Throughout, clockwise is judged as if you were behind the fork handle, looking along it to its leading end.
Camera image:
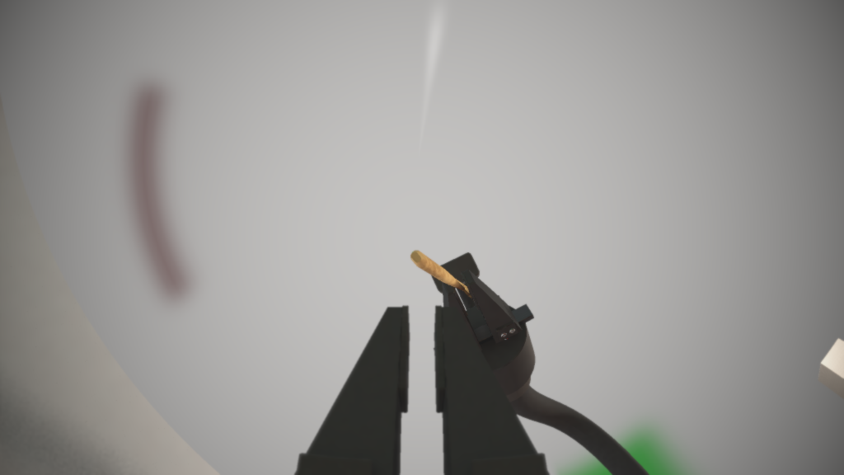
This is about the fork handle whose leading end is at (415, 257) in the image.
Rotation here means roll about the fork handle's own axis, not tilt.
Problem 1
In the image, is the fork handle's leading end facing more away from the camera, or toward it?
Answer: toward

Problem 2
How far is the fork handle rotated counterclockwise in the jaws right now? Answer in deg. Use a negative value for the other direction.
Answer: -16

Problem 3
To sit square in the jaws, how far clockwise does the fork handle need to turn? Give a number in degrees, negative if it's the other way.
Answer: -16
